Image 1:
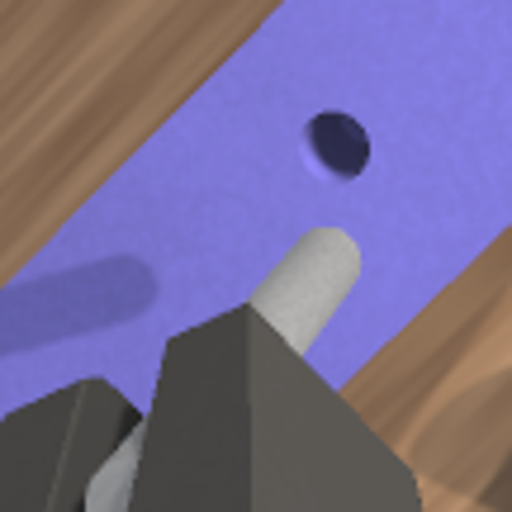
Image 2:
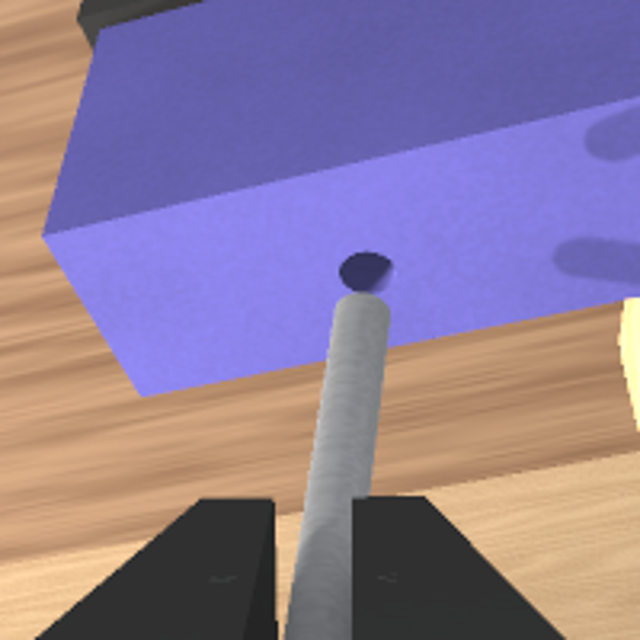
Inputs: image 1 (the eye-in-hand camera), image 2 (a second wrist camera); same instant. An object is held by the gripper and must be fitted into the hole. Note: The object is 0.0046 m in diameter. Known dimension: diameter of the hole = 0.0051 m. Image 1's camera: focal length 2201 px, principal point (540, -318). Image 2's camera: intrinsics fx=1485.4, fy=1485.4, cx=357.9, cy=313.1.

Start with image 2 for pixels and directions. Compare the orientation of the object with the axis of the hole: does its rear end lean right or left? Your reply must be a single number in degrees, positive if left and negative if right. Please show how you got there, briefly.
Leading end at (362, 313)
30 mm back along its center line: (320, 623)
If it were straight, that would be at (348, 625)
The difference has a component of 28.5 px left
At about 14.94 px/mm, that's 28.5 / 14.94 = 1.9 mm
Its rear end leans asin(1.9 / 30) = 4° that way, so its leading end points right
So: 4
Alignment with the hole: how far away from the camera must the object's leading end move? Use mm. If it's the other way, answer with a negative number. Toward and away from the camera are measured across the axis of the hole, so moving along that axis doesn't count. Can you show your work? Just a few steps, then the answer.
Image 2: leading end at (362, 313), hole at (367, 273)
Image 1: leading end at (326, 261), hole at (334, 147)
Let g be the gap along the axis, d the offset away from image 2's camera, and s the offset to the right in image 2
s ≈ -0.3 mm
In image 2 it looks 3.3 mm out along the axis: 0.68 g + 0.74 d = 3.3
In image 1 it looks 5.0 mm across the axis (down is positive): -0.95 d - 0.31 s = 5.0
Solving: g = 10.5 mm, d = -5.2 mm
So: 5.2
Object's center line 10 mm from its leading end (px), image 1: (288, 310)
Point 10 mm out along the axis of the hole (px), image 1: (291, 187)
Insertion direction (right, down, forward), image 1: [0.19, -0.05, 0.98]
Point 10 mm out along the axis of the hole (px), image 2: (364, 353)
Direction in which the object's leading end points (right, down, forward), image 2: [0.10, -0.69, 0.72]
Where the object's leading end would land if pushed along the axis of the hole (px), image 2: (366, 228)
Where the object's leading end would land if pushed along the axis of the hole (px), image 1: (369, 214)
